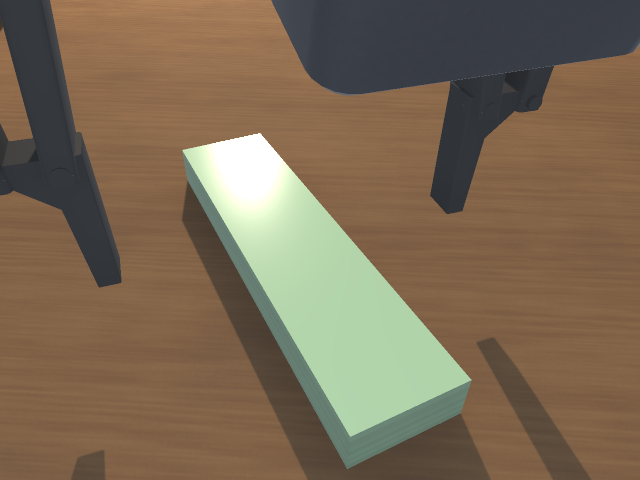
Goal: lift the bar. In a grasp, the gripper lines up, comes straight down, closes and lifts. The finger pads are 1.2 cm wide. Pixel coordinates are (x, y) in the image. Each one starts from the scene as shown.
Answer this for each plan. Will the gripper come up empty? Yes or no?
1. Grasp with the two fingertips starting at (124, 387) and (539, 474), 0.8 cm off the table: Yes
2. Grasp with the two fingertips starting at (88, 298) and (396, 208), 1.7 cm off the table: Yes
